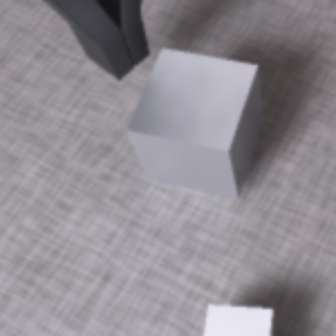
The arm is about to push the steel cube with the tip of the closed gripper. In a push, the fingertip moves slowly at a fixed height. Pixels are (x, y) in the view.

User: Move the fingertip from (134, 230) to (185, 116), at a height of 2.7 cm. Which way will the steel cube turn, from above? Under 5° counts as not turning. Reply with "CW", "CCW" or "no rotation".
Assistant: CW
